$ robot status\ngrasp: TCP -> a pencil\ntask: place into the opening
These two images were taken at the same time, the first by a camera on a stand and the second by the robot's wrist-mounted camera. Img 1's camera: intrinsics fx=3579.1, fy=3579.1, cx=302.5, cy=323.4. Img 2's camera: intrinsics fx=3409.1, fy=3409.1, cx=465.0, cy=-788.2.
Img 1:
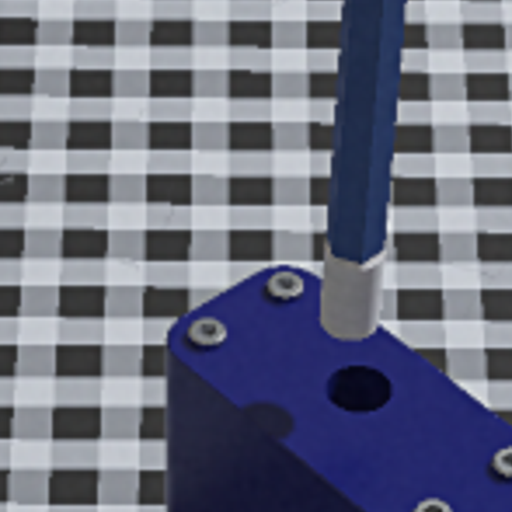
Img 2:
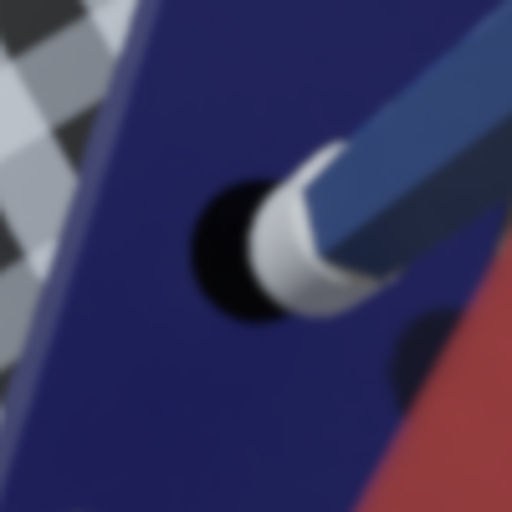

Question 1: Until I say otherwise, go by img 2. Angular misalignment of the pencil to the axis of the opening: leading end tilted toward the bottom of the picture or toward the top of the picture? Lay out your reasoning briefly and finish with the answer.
Leading end at (314, 248)
30 mm back along its center line: (424, 165)
If it were straight, that would be at (394, 197)
The difference has a component of 33.0 px toward the top of the picture
At about 20.81 px/mm, that's 33.0 / 20.81 = 1.6 mm
Its rear end leans asin(1.6 / 30) = 3° that way, so its leading end points toward the bottom of the picture
Answer: Down

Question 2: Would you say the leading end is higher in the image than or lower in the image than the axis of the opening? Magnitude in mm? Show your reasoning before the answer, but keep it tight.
Leading end at (314, 248), opening at (259, 250)
Gap along the axis ≈ 12.7 mm
Pushed straight in, it lands at (287, 266)
Its miss has a component of 15.5 px toward the bottom of the picture
Scale that way ≈ 17.08 px/mm
Offset = 15.5 / 17.08 = 0.9 mm
Answer: 0.9 mm lower

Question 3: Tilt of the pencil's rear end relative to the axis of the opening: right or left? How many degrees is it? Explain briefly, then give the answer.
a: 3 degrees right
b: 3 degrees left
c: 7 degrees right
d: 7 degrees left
Leading end at (314, 248)
30 mm back along its center line: (424, 165)
If it were straight, that would be at (394, 197)
The difference has a component of 30.1 px right
At about 19.87 px/mm, that's 30.1 / 19.87 = 1.5 mm
Its rear end leans asin(1.5 / 30) = 3° that way, so its leading end points left
Answer: a
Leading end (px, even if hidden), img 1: (349, 323)
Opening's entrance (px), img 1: (358, 389)
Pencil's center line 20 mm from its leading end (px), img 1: (357, 213)
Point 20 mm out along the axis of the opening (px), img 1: (364, 275)
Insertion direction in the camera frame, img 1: [-0.02, 0.72, 0.69]
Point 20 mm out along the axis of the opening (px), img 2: (301, 220)
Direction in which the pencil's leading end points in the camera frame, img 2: [-0.22, 0.41, 0.89]
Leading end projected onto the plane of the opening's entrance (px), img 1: (345, 394)

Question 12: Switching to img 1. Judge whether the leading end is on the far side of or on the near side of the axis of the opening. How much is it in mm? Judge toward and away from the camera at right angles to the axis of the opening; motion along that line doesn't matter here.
1.1 mm to the near side
